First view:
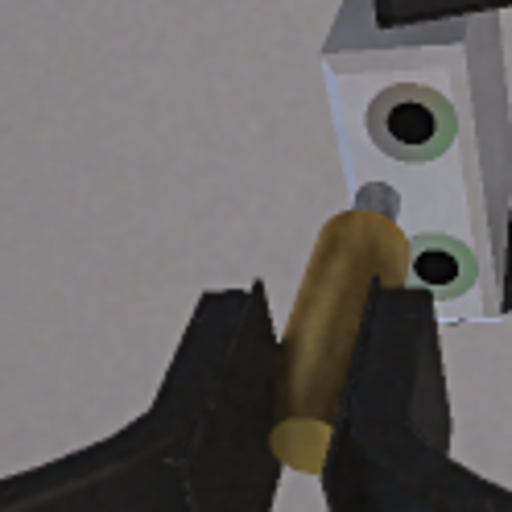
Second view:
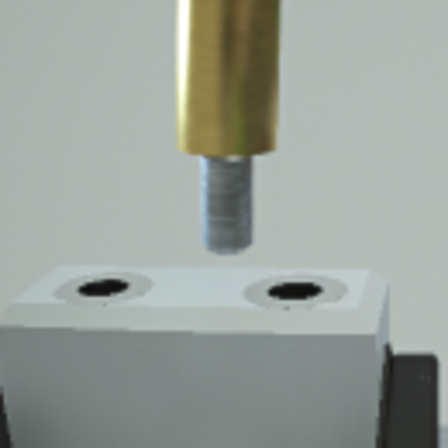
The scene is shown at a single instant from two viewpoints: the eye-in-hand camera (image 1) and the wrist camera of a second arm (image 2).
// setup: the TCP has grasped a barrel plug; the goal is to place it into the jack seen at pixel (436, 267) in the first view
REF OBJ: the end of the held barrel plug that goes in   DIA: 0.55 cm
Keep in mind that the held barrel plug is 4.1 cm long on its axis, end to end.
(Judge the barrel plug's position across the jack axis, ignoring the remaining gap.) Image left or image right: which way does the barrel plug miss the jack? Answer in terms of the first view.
Image left
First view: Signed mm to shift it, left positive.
-8 mm
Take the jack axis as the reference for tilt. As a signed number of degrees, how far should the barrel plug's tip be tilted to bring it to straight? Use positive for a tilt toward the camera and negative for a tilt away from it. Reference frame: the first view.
+2.7°
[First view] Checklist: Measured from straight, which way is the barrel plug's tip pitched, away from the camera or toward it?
The tip is pitched 2.7° away from the camera.
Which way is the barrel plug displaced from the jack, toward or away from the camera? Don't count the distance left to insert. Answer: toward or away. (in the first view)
toward
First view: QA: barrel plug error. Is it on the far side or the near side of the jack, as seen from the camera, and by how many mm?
Near side, 11 mm
